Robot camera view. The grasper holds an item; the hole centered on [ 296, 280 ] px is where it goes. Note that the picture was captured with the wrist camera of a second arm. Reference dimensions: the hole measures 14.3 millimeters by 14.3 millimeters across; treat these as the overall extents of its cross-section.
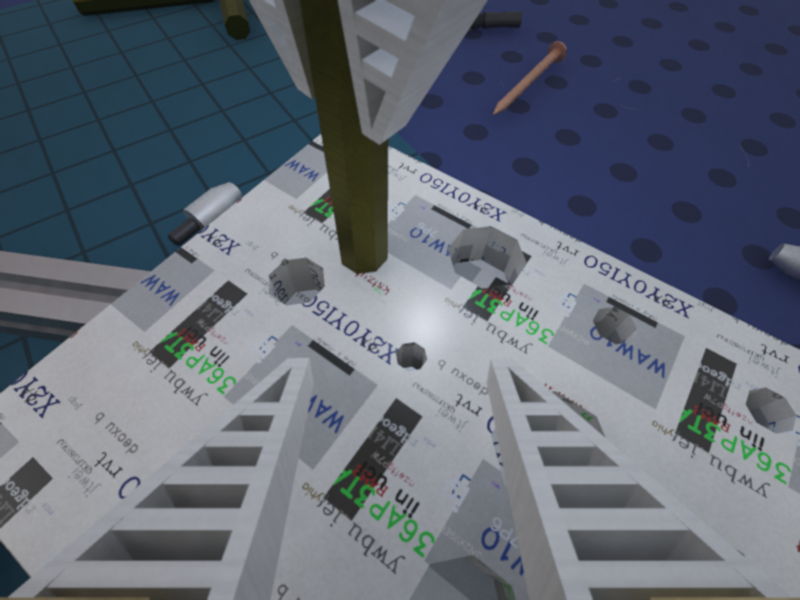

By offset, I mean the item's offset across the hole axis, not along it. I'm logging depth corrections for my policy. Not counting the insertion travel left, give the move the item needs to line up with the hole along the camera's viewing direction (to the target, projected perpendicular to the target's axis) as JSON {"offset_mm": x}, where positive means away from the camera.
{"offset_mm": -3.7}
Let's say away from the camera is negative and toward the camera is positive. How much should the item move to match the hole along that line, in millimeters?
+3.7 mm
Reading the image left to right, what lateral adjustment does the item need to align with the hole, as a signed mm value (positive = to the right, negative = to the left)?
-18.8 mm
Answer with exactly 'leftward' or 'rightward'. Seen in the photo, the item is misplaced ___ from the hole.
rightward
